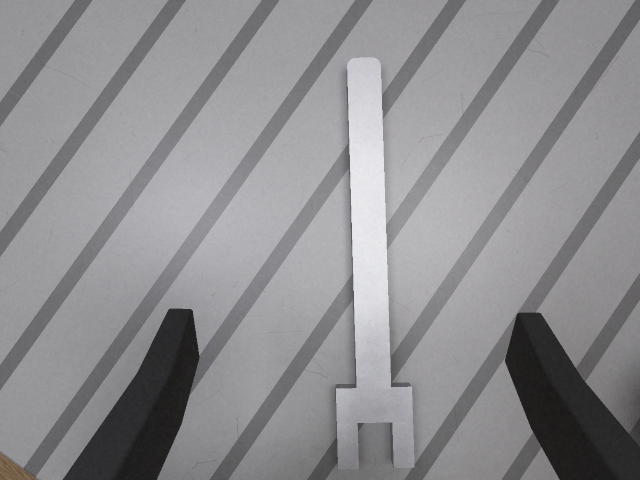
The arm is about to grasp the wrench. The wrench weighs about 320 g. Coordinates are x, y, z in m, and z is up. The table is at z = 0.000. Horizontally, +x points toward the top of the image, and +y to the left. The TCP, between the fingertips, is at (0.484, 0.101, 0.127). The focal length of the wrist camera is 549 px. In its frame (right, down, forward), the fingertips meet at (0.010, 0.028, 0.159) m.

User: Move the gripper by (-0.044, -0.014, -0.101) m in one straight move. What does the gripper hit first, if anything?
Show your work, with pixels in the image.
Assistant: Path of the gripper's tip: (353, 336) to (369, 402)
Height above the table: 0.127 m to 0.026 m
Nothing is in the way.
Answer: Nothing

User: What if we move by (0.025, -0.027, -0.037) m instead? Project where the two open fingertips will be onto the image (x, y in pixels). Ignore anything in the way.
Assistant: (294, 251) and (547, 254)

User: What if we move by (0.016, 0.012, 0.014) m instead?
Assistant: (141, 280) and (484, 284)
